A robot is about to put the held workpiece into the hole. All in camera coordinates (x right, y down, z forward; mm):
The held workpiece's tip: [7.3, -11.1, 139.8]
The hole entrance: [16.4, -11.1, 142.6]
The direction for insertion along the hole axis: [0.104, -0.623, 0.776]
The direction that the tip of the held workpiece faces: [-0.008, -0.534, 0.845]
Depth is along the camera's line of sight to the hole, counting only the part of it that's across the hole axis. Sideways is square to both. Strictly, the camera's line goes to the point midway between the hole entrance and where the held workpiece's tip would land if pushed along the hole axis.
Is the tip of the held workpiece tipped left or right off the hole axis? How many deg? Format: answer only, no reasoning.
Left, 6 degrees
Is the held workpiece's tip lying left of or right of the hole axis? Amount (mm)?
Left, 9 mm
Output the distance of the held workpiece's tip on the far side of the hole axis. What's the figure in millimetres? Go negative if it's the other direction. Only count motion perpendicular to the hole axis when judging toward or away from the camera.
-2
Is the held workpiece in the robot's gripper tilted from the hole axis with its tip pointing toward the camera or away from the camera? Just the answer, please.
Away
